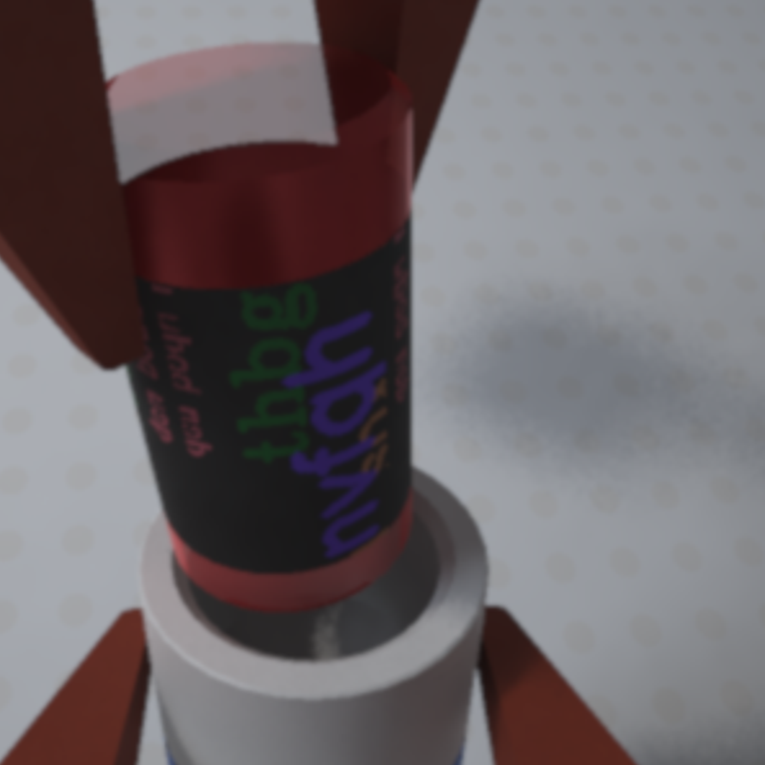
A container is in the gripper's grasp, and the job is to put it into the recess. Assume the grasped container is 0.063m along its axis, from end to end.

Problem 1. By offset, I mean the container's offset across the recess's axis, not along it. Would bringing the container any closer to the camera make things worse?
No
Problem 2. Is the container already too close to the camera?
No
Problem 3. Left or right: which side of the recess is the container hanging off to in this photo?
left
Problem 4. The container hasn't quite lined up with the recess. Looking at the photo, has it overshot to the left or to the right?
It has overshot to the left.
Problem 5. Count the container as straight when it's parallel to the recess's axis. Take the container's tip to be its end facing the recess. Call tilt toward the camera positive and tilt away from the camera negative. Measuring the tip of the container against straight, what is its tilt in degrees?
-6°
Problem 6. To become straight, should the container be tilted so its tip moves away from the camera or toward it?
It should be tilted so its tip moves toward the camera.
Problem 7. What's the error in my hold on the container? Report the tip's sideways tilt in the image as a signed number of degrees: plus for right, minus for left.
4°
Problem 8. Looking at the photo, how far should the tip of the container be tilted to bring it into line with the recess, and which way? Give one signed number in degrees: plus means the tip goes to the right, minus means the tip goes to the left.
-4°
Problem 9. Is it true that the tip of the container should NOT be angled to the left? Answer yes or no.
no
